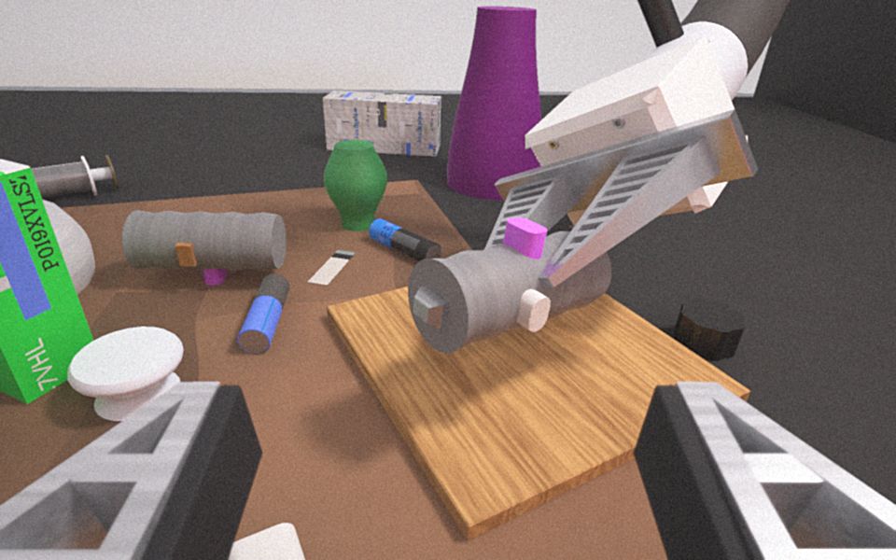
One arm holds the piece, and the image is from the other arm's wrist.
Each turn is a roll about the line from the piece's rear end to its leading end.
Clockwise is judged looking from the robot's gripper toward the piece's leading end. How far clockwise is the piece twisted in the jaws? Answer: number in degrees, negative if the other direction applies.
-28
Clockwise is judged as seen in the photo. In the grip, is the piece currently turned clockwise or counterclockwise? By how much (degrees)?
28° clockwise
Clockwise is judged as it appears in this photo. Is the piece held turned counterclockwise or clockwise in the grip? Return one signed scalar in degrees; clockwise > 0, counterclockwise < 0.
+28
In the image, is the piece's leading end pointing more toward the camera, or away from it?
Toward
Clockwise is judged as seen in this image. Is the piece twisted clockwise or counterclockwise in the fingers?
Clockwise
